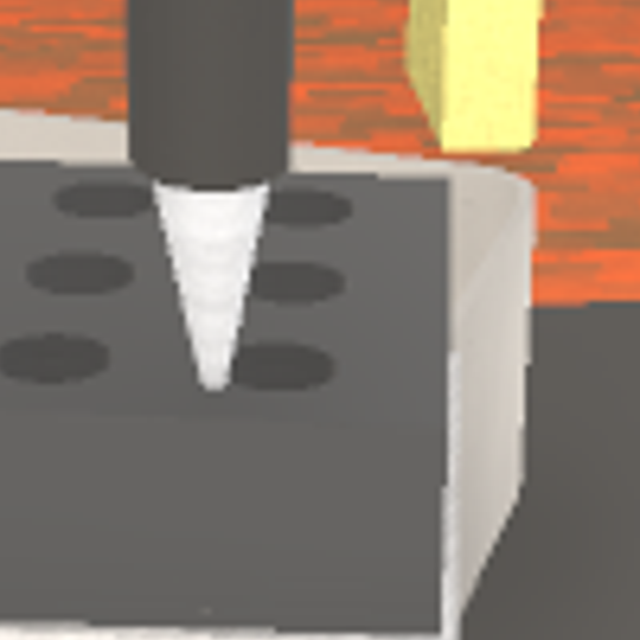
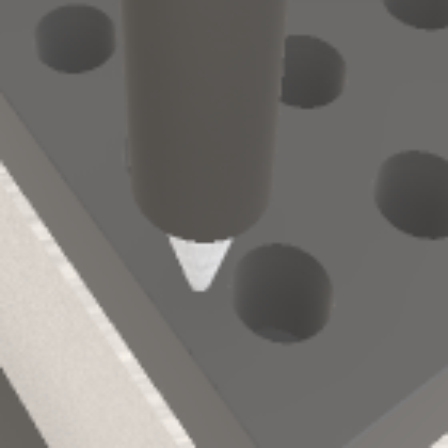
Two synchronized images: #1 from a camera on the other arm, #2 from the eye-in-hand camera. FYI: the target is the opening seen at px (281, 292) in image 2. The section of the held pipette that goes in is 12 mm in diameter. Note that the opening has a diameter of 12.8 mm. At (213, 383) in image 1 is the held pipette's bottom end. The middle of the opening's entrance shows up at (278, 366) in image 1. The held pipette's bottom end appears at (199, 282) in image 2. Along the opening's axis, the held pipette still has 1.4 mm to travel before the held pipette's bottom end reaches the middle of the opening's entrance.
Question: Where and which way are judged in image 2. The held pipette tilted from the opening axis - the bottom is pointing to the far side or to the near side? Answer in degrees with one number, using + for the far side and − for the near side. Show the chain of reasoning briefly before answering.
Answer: If it were straight, the held pipette would be seen about 27° from end-on
It's seen about 27° from end-on
Its back end leans 27 - 27 = 0°
So: 0
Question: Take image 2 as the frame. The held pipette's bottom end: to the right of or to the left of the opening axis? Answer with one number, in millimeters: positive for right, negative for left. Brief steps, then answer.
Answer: Bottom at (199, 282), opening at (281, 292)
Gap along the axis ≈ 1.4 mm
Pushed straight in, it lands at (199, 288)
Its miss has a component of 82.6 px left
Scale that way ≈ 8.14 px/mm
Offset = 82.6 / 8.14 = 10.1 mm
So: -10.1
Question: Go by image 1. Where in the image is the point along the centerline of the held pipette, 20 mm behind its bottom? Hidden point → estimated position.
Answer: (211, 197)
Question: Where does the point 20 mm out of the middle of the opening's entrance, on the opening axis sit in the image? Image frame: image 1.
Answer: (278, 184)
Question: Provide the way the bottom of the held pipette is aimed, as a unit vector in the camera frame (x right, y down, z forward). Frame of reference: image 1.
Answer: [-0.05, 0.85, 0.53]
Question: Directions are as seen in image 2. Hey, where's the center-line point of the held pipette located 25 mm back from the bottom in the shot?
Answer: (201, 171)
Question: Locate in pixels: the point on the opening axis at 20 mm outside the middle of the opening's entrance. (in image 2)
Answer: (290, 205)
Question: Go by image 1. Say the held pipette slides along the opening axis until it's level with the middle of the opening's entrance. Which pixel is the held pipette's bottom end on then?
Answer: (214, 396)
